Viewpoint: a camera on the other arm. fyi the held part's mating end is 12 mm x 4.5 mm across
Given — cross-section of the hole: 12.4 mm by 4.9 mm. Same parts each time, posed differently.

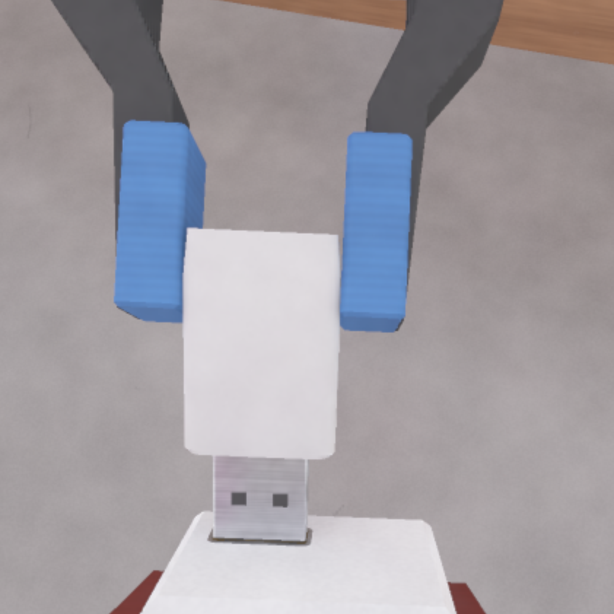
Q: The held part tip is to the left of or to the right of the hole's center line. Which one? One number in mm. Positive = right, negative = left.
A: 0

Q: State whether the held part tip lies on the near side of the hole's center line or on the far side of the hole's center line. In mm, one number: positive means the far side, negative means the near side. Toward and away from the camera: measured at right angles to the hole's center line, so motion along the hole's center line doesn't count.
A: 0

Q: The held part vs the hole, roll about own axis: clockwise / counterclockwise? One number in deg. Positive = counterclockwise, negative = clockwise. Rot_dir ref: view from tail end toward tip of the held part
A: 0

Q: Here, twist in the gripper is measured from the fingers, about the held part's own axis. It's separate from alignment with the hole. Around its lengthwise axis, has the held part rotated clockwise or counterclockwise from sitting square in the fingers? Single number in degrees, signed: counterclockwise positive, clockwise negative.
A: 0

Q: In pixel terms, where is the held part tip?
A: (261, 533)

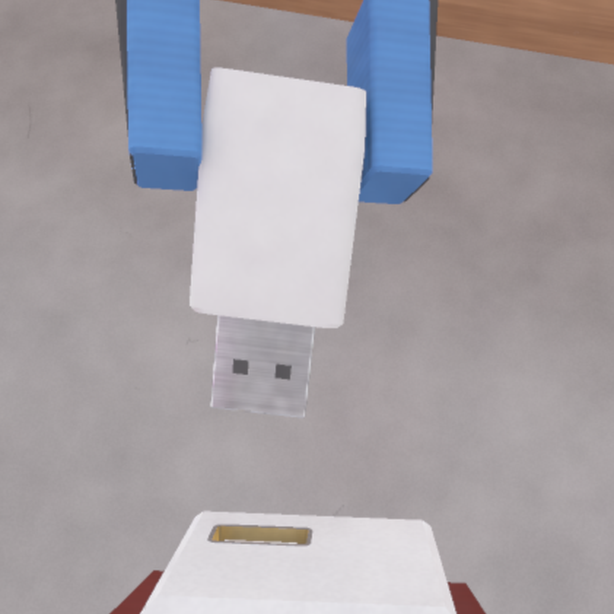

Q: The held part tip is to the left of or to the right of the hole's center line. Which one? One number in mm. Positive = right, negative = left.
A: -1

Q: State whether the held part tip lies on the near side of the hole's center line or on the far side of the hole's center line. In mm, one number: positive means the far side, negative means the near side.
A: 1

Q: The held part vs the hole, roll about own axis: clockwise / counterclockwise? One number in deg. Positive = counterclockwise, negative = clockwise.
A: 2

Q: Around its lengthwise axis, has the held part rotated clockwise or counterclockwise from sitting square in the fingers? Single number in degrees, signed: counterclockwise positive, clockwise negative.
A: -12

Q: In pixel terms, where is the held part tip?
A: (259, 409)

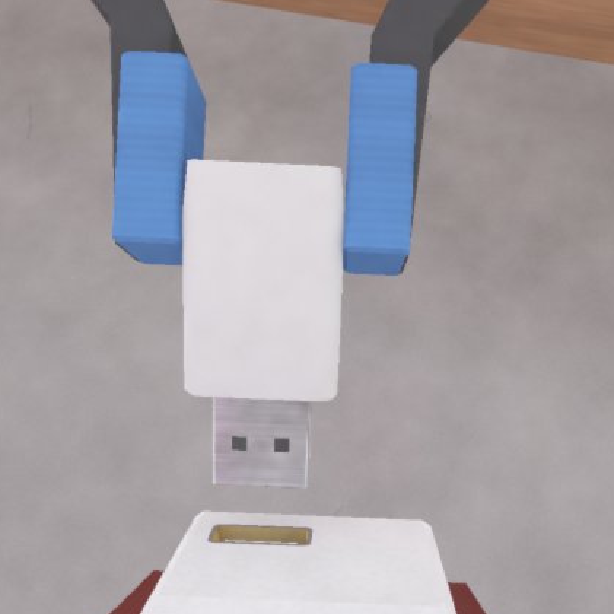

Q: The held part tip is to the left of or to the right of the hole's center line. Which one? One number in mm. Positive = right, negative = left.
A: 0

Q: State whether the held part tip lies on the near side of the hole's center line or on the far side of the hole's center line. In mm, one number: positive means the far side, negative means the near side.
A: 0

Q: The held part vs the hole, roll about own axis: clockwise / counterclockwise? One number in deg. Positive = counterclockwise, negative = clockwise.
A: 0

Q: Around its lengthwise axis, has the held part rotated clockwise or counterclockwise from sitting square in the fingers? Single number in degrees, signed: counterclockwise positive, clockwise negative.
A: 0

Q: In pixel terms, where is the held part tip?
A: (262, 481)

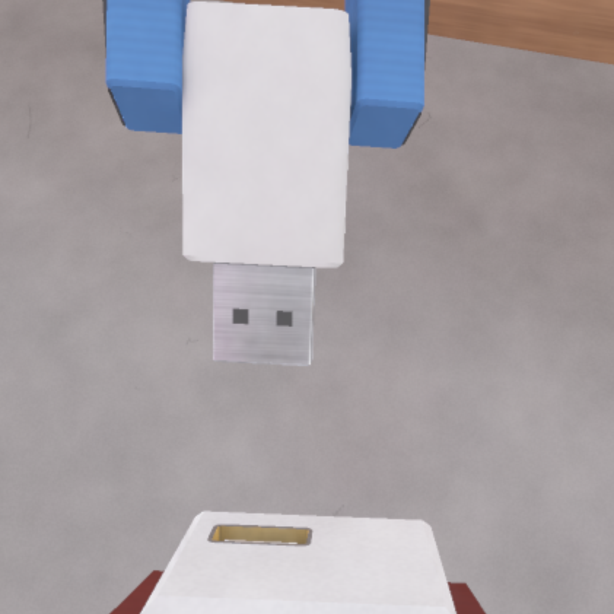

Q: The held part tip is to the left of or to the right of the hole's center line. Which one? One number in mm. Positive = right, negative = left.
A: 0

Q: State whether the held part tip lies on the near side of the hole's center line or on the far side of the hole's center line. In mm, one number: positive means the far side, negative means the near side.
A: 0

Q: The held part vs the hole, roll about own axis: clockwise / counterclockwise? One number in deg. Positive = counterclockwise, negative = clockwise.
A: 0

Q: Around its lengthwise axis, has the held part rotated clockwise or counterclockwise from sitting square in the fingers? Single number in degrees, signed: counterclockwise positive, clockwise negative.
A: -8

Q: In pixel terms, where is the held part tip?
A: (263, 361)

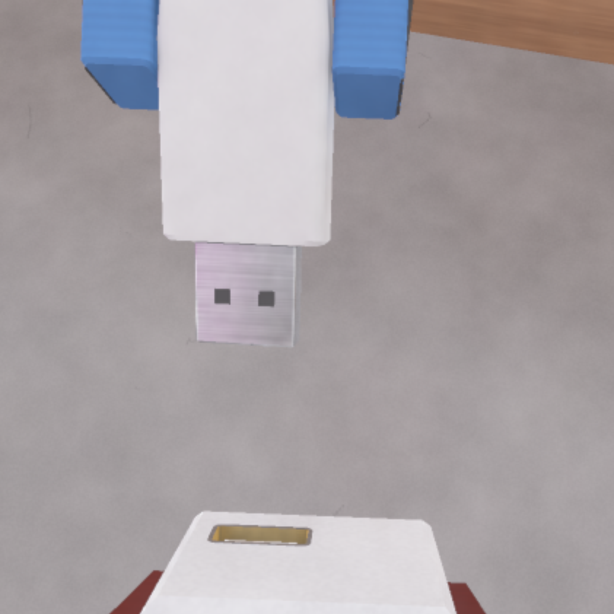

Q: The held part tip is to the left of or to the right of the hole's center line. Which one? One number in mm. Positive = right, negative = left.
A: -2

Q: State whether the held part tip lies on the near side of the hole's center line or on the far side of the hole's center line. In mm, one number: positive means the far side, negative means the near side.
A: -1

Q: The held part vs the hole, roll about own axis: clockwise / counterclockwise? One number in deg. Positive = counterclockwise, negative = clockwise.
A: -6

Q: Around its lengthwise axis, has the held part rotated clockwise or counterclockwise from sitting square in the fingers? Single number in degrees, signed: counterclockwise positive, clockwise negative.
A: -4

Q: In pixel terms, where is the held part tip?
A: (249, 342)

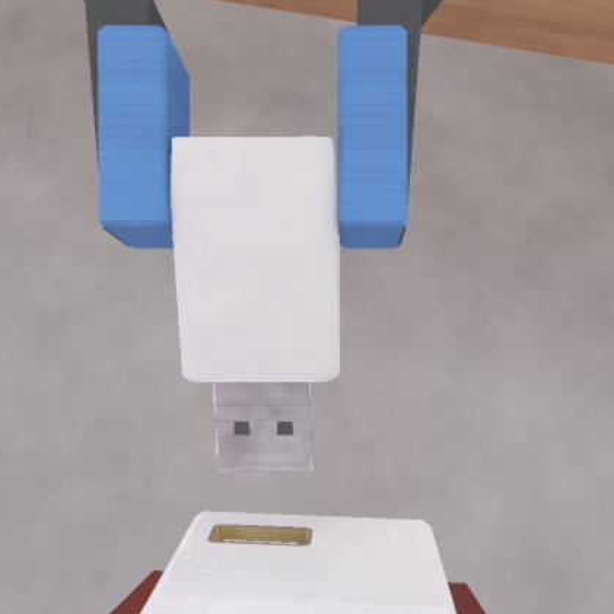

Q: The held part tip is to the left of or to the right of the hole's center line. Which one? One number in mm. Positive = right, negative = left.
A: 1

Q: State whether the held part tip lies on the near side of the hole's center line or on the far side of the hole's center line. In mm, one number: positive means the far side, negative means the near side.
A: -1

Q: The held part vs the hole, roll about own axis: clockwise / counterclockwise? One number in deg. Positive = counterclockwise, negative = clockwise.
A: 0

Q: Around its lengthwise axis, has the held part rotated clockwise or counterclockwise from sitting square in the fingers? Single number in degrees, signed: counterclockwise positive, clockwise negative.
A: 0

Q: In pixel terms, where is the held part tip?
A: (267, 465)

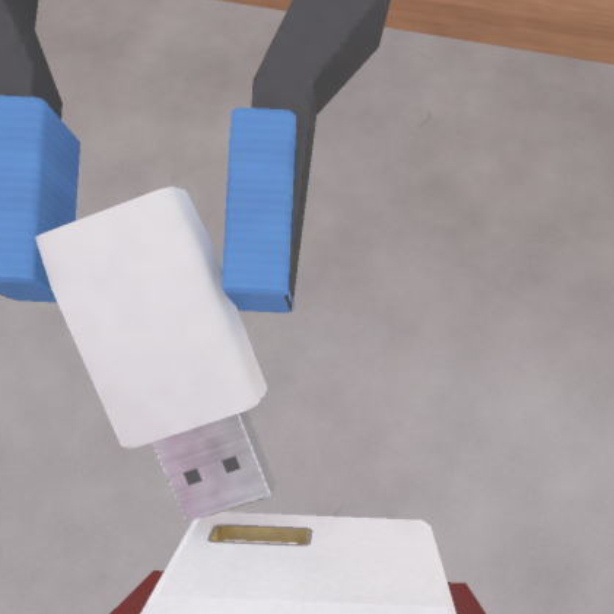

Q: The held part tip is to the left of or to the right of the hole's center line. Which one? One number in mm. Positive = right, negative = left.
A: -4

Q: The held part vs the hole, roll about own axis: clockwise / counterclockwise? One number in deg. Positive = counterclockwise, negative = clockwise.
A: -3

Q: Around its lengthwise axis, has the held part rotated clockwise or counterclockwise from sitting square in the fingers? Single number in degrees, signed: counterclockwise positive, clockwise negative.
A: -3

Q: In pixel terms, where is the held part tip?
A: (232, 503)
